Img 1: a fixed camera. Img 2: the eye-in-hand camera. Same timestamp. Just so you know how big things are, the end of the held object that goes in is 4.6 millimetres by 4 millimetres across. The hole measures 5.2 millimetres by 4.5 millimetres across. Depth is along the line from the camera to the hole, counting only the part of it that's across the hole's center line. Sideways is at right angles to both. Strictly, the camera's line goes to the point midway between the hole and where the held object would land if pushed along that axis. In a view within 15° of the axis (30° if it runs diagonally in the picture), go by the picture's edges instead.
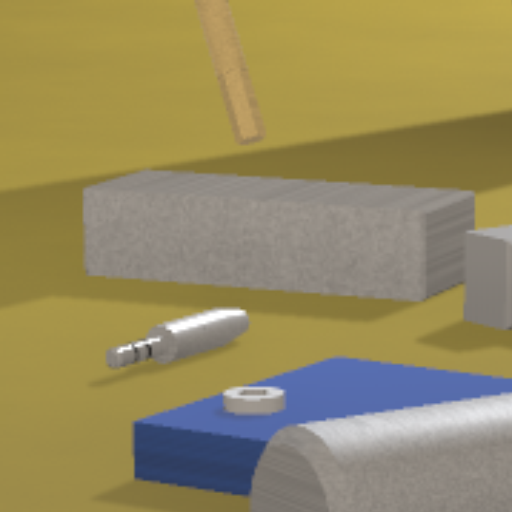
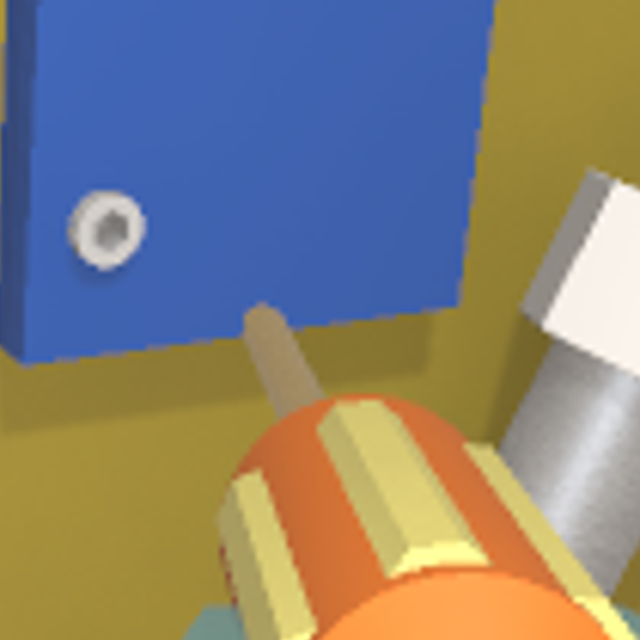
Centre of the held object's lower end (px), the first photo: [251, 140]
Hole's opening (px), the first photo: [253, 392]
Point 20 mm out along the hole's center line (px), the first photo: [251, 256]
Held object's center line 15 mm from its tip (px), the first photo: [223, 41]
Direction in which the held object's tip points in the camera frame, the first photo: [0.28, 0.96, -0.09]
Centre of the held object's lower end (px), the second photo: [261, 323]
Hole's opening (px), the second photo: [110, 231]
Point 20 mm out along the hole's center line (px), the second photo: [191, 286]
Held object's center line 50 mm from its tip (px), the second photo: [312, 433]
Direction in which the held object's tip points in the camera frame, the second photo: [0.00, -0.25, 0.97]
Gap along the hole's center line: 36.4 mm
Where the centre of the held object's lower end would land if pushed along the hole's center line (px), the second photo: [105, 219]
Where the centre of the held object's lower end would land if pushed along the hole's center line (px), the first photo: [255, 390]

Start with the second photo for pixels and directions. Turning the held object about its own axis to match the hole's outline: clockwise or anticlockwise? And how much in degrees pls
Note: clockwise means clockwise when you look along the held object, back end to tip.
Unclear from this view: probably between 18° clockwise and 26° anticlockwise. A closer look or another angle would help.

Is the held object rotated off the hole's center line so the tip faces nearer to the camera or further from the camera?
Further

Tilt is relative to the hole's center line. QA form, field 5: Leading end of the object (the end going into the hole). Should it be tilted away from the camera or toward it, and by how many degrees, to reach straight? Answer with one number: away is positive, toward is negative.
-27°

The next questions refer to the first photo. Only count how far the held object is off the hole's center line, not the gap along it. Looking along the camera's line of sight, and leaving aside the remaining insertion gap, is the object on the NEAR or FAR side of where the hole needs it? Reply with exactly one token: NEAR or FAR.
FAR

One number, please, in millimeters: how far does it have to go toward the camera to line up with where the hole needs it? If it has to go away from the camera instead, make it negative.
+1.7 mm
